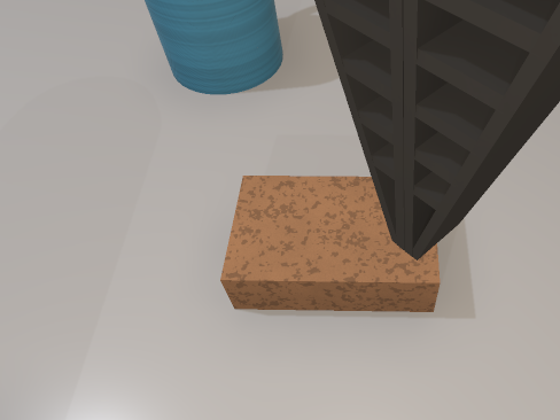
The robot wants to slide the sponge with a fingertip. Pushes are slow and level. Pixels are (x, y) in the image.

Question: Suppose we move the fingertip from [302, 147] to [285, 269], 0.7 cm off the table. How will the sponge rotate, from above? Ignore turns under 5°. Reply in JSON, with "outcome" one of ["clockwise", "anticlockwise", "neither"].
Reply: {"outcome": "anticlockwise"}
